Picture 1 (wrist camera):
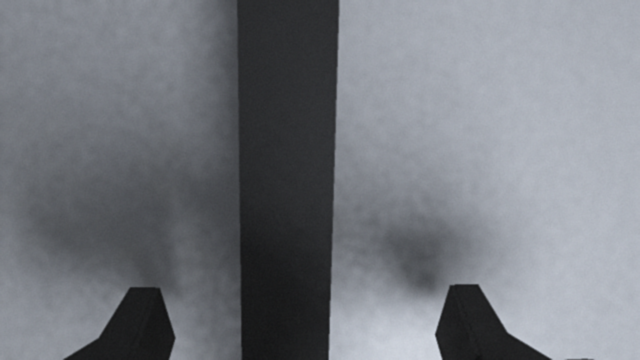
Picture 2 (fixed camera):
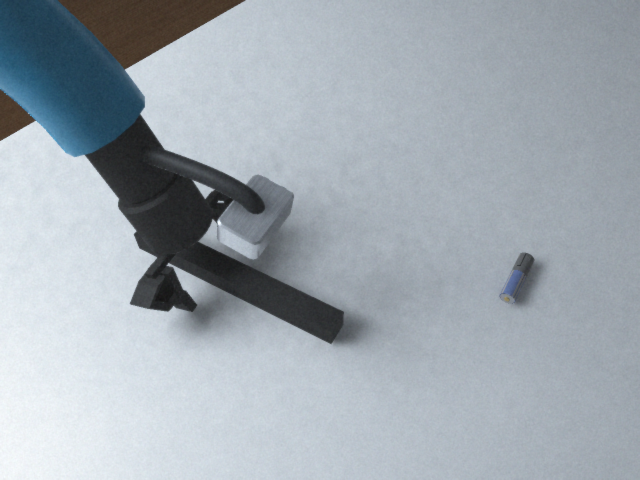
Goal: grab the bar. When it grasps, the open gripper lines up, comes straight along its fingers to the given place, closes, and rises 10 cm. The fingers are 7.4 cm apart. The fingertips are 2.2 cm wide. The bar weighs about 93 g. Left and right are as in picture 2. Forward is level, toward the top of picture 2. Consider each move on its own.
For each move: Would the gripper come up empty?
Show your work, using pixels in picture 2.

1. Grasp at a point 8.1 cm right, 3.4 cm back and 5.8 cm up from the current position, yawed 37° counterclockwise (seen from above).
Open fingertips: (293, 231) and (305, 307)
Their height above the table: 7.1 cm
Way in: clear.
Between the pads: nothing. They close 4.8 cm short of it.
Answer: Yes

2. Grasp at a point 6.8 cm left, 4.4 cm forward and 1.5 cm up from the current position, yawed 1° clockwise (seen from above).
Open fingertips: (115, 252) and (165, 196)
Their height above the table: 2.8 cm
Way in: clear.
Between the pads: nothing. They close 0.4 cm short of it.
Answer: Yes
